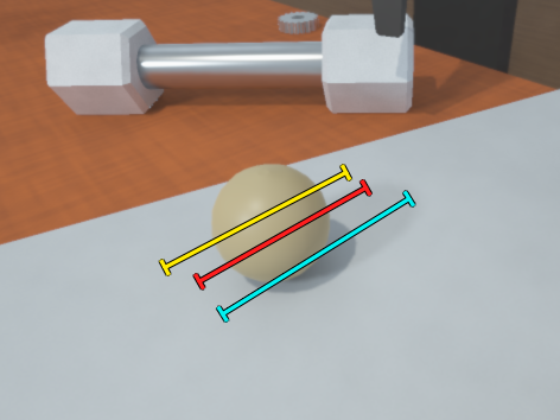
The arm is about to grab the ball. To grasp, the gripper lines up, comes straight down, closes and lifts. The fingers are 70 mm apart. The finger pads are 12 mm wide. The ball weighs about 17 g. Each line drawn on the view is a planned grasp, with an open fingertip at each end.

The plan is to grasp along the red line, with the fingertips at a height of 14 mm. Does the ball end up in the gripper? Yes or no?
Yes
